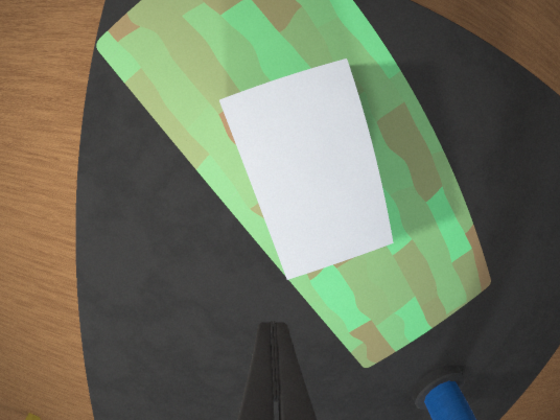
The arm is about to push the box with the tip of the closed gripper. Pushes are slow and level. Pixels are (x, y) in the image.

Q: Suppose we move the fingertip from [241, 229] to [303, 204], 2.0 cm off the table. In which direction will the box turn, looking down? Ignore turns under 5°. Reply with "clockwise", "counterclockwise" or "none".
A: counterclockwise
